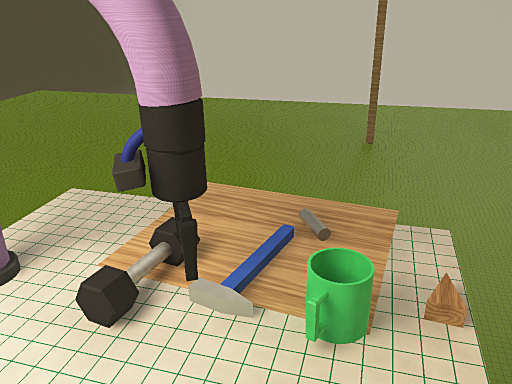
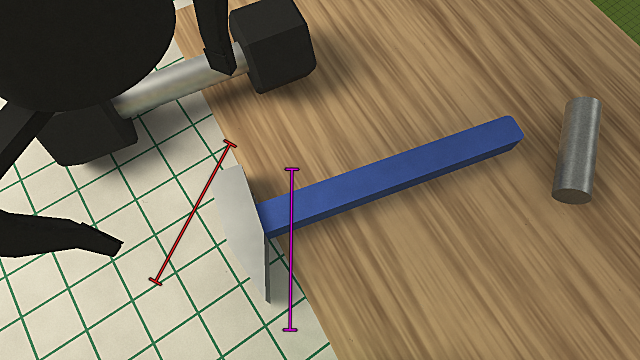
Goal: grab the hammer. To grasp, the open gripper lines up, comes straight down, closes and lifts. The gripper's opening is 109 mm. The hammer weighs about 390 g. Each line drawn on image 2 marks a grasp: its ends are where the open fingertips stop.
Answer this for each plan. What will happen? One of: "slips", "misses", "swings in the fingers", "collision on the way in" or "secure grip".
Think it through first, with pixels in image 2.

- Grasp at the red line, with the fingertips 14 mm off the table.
Open fingertips: [155, 281] and [230, 143]
Way in: clear.
The fingers overlap it by 10 mm from their tips.
They meet a corner or a slope.
That's too steep for friction to hold.
Answer: slips
